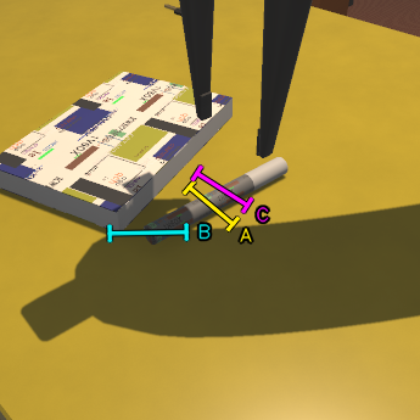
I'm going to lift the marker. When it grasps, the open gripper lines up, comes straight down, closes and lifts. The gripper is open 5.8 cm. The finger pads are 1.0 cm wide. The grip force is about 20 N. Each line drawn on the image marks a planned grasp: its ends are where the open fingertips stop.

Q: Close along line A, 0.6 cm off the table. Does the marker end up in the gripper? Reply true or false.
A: true
